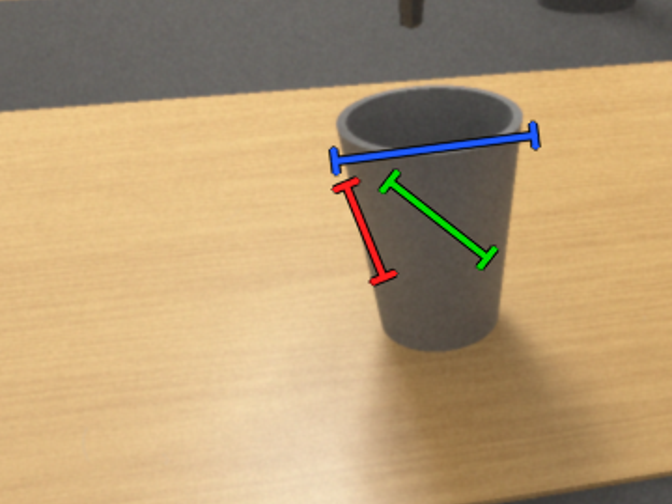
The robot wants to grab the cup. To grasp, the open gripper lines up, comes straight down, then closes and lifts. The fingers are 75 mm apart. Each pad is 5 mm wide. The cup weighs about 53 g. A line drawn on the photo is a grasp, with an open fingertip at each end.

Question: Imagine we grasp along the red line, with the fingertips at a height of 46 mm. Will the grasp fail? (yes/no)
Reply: yes
